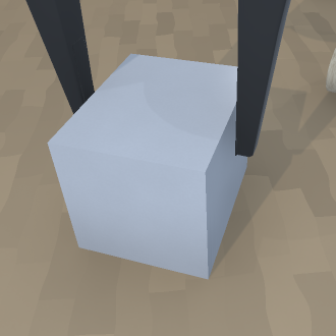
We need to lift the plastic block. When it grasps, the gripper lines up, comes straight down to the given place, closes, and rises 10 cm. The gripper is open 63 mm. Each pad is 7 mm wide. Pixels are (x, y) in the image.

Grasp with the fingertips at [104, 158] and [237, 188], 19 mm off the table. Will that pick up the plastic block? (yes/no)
yes
